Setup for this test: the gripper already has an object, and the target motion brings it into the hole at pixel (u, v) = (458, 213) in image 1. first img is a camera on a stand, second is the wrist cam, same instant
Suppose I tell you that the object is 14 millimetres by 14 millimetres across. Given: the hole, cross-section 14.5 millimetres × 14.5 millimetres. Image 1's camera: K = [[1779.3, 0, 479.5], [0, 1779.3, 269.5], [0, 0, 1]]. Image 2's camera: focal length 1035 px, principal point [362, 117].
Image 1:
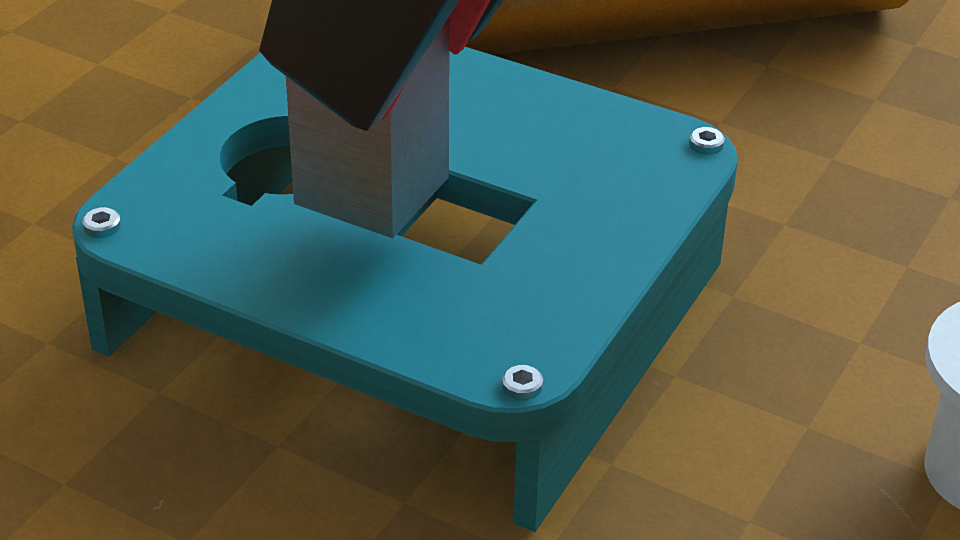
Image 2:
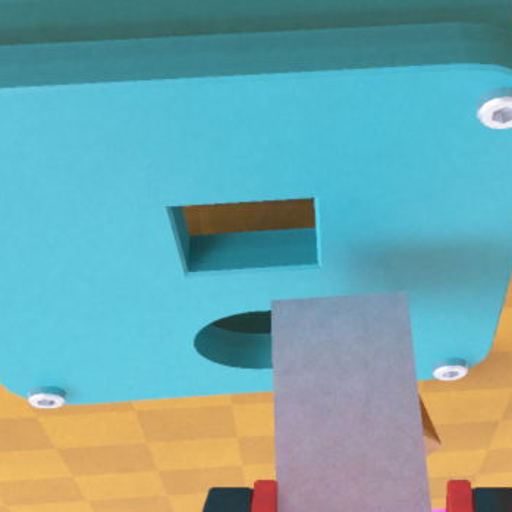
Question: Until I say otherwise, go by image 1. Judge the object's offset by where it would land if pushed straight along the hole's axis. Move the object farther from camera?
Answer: Yes

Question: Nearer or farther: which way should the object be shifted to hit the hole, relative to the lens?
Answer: Farther

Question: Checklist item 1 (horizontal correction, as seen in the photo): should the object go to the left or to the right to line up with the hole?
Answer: Right

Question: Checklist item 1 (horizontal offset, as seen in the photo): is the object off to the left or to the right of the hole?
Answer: Left
